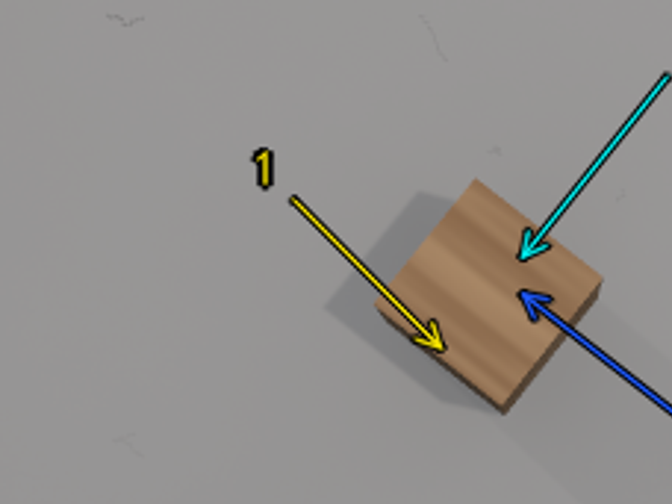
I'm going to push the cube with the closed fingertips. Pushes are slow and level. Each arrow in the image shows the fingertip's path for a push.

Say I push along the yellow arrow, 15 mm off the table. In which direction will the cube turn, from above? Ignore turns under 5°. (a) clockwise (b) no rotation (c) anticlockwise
c
